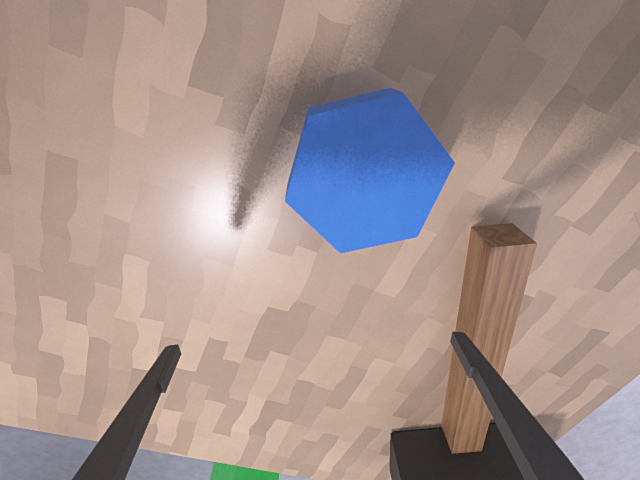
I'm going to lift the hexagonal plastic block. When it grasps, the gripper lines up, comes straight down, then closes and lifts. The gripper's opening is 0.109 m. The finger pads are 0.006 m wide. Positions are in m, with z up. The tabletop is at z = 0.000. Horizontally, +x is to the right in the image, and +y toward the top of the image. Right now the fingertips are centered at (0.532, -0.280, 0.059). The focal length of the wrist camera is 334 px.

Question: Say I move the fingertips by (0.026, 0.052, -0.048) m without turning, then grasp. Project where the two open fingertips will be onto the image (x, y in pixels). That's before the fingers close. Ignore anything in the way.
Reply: (249, 182) and (488, 173)

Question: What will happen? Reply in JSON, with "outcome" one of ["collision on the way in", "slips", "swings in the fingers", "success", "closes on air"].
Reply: {"outcome": "success"}

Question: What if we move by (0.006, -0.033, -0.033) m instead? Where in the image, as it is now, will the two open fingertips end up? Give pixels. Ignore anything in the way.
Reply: (223, 345) and (426, 335)

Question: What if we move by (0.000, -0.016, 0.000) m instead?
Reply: (187, 375) and (443, 363)
